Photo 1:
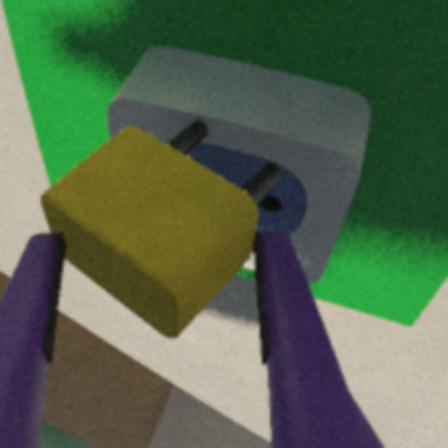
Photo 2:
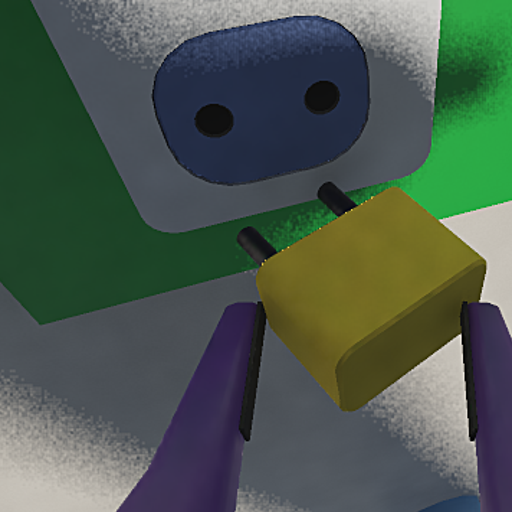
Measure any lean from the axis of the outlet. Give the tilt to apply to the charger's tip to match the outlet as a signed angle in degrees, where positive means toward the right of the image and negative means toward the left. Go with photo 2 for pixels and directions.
+20°

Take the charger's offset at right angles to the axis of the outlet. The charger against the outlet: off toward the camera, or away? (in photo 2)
away

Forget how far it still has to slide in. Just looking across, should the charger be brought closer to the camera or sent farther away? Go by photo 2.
closer
